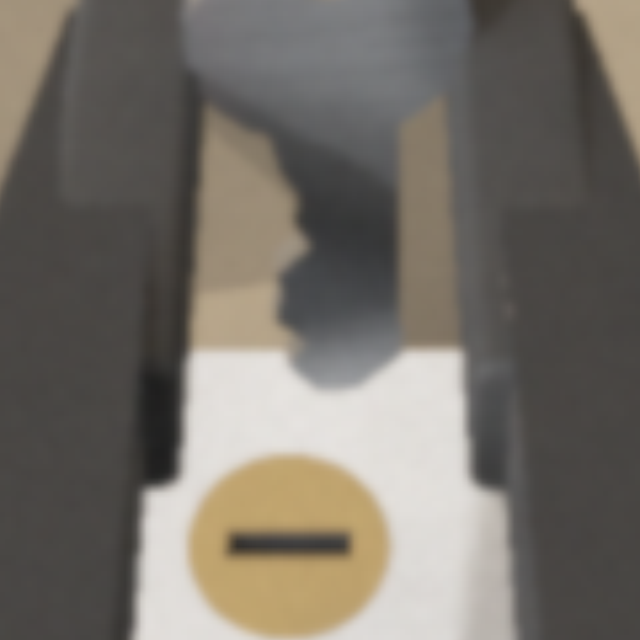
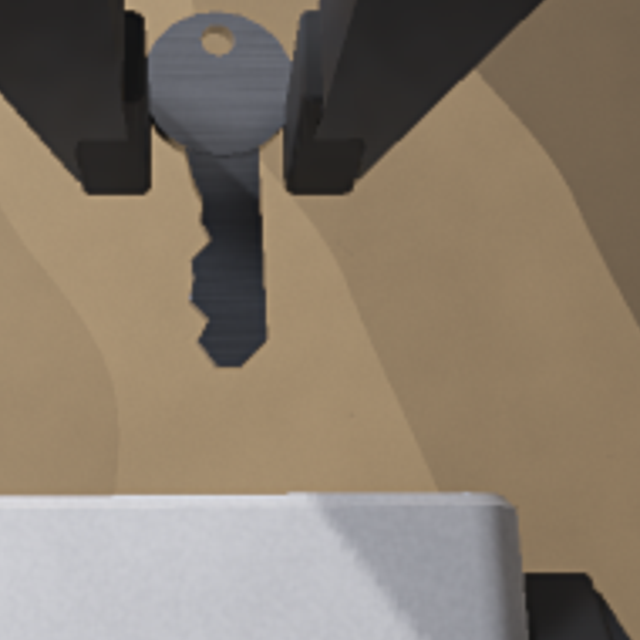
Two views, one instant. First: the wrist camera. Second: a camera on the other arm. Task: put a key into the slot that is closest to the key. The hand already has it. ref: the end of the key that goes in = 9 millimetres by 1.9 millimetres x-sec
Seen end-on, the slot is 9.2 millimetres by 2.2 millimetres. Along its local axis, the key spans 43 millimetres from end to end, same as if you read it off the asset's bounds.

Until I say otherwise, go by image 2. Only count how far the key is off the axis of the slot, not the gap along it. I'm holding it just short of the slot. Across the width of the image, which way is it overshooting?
To the right.

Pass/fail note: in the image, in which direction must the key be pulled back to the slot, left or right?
Left

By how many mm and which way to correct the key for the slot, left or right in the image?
4 mm left

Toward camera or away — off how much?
1 mm away from the camera.

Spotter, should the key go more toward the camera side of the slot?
Yes

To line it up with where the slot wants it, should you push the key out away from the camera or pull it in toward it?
Pull in
